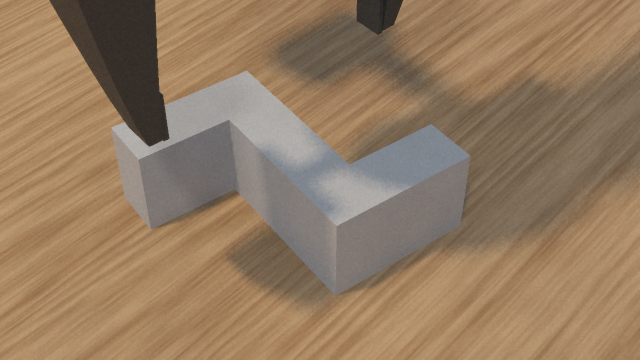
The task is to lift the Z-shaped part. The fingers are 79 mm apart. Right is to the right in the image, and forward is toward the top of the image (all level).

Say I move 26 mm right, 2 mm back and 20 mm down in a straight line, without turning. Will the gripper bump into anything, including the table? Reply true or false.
false
